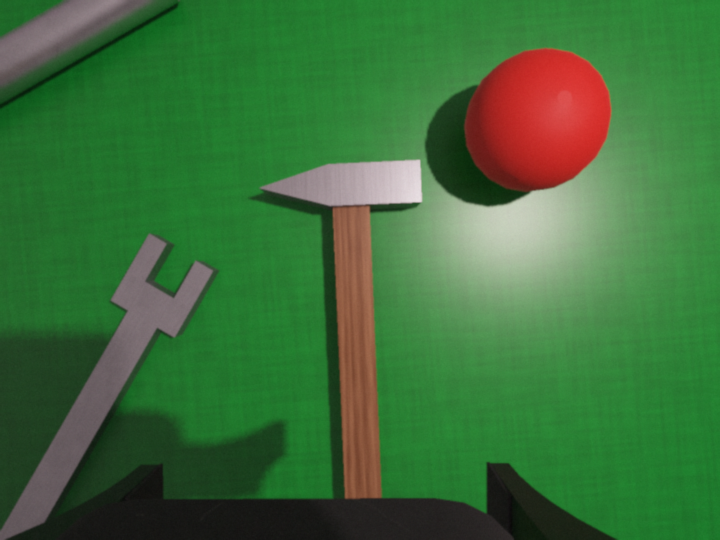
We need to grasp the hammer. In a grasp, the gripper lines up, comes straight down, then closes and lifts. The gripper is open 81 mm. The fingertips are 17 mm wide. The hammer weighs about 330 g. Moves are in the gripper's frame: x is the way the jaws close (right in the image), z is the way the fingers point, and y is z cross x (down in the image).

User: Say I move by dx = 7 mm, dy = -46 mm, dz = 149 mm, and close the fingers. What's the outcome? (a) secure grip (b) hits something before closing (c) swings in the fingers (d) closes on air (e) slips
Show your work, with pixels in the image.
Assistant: Open fingertips: (289, 285) and (427, 284)
Their height above the table: 9 mm
Way in: clear.
The fingers overlap it by 8 mm from their tips.
Width at the pads: 21 mm
Once gripped, the pads press on it head-on.
Weight: about 330 g
Center of mass: (356, 208), 44 mm horizontally from the middle of where it's gripped
The pads can hold that.
Answer: a

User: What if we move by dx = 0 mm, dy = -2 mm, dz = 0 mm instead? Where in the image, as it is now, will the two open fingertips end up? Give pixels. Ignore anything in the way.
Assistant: (163, 486) and (486, 484)

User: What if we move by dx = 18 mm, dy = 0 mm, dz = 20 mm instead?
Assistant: (253, 460) and (527, 459)

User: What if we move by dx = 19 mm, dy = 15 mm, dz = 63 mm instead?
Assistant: (283, 450) and (488, 449)

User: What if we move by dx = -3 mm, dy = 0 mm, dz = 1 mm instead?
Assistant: (154, 494) and (475, 493)

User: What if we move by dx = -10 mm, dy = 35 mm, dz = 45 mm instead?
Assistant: (194, 530) and (423, 529)
